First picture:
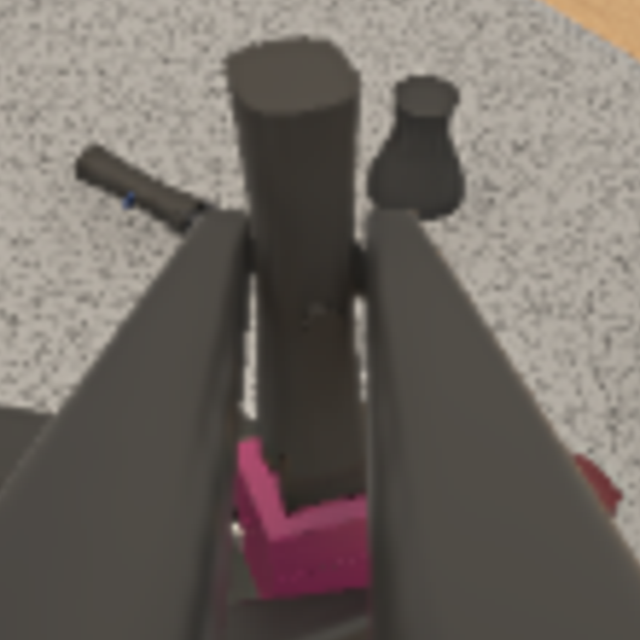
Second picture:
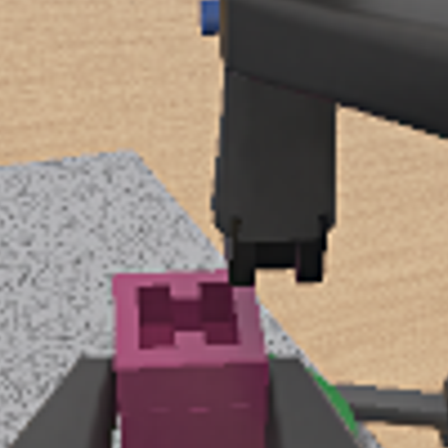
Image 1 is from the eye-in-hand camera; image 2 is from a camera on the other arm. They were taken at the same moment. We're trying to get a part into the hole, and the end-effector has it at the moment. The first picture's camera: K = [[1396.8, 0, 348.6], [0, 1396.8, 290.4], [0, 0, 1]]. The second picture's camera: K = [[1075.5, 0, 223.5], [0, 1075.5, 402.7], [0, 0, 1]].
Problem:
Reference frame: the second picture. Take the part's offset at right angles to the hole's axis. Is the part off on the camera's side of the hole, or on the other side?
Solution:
the camera's side
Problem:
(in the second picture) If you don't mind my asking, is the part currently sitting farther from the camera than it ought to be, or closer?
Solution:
closer
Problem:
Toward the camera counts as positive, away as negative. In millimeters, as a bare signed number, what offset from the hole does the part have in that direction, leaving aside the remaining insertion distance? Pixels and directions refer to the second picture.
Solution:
2
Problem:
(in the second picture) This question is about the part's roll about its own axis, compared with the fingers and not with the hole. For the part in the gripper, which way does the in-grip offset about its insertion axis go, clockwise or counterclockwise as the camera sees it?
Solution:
counterclockwise
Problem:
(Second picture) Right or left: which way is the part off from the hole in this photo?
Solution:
It's off to the right.
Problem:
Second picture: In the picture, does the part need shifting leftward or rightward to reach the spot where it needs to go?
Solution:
It needs shifting leftward.
